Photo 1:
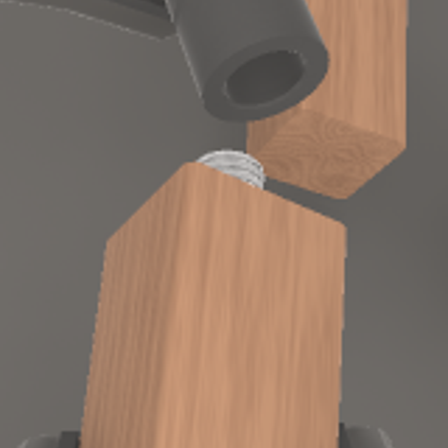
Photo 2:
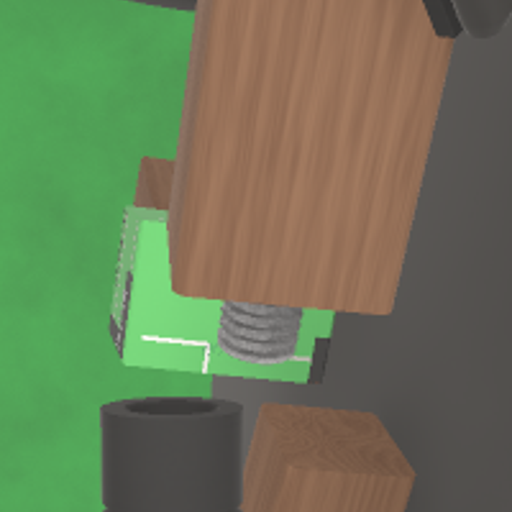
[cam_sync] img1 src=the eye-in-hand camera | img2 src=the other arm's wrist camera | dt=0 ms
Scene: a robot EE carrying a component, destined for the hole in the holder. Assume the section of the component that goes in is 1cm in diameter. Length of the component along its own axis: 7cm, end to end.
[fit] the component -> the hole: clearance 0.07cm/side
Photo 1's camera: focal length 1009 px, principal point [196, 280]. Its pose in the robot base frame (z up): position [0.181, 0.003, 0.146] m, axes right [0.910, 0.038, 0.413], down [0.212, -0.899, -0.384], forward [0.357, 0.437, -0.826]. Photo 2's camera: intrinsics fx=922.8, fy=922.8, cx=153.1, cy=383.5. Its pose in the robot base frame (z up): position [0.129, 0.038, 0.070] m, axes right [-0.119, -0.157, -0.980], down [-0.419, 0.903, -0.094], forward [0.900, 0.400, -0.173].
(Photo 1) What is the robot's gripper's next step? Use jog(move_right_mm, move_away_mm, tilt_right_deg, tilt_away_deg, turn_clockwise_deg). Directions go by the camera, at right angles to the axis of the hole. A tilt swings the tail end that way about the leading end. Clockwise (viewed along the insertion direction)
jog(9.0, -5.4, 19, 12, 0)
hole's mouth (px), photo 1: [266, 81]
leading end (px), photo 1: [228, 171]
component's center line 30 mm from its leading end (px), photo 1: [211, 367]
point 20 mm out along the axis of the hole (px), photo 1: [316, 205]
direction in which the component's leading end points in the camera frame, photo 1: [0.09, -0.85, 0.51]
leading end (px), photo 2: [255, 346]
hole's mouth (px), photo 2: [171, 406]
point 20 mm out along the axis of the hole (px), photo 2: [170, 246]
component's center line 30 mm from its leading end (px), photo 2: [300, 96]
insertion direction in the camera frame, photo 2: [0.01, 0.99, 0.13]
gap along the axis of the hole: 7.7 mm
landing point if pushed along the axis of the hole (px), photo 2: [255, 409]
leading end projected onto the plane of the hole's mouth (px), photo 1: [212, 125]
